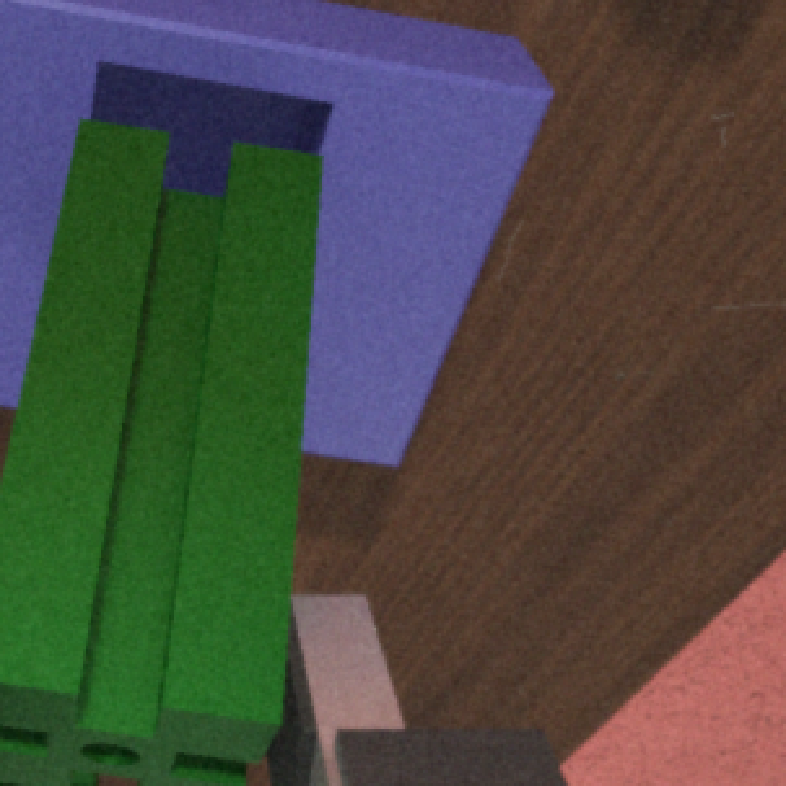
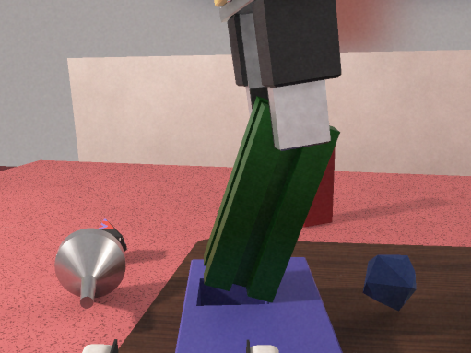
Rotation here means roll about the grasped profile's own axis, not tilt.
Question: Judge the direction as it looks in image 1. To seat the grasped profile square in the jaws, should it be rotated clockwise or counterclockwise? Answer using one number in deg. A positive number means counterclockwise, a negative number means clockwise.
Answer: 4
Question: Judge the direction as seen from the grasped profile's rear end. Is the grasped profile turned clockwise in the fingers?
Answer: yes
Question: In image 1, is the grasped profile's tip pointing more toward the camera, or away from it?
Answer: away
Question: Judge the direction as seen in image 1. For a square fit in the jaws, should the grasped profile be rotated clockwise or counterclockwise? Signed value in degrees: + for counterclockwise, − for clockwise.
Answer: 4
